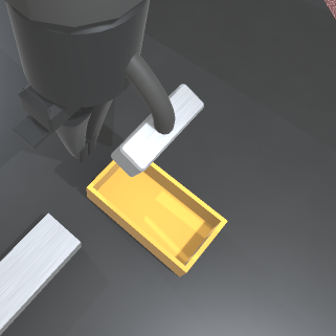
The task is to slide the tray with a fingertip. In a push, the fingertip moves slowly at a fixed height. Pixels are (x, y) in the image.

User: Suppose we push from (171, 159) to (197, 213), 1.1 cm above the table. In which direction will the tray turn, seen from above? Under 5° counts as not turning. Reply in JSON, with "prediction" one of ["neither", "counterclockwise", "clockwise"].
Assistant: {"prediction": "clockwise"}
